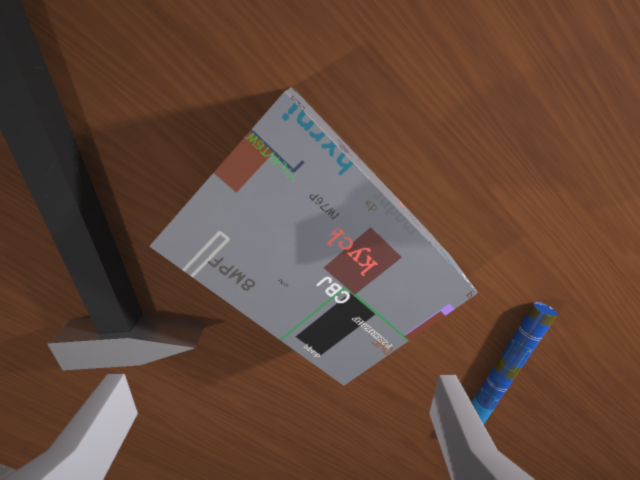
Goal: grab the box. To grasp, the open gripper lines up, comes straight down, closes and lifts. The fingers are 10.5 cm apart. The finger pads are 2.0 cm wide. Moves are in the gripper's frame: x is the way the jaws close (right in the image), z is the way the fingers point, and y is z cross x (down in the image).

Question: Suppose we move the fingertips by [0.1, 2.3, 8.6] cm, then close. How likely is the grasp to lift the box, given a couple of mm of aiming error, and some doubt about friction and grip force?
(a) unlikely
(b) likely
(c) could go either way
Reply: a

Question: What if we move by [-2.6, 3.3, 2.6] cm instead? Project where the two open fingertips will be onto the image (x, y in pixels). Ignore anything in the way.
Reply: [119, 396] and [348, 397]

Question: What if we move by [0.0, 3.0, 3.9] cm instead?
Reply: [184, 368] and [399, 369]

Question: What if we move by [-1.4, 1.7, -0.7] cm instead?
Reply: [92, 445] and [393, 444]

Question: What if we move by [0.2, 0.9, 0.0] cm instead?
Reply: [143, 412] and [435, 413]
